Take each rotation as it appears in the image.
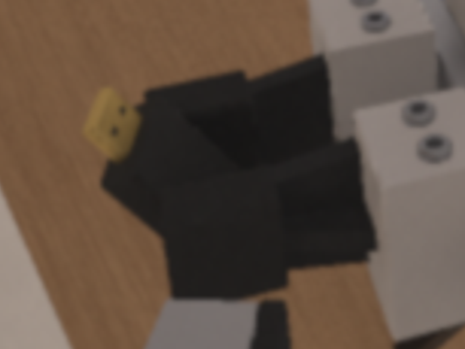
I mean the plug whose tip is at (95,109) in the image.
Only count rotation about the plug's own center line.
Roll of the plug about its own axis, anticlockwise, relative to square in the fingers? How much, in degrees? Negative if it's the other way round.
-26
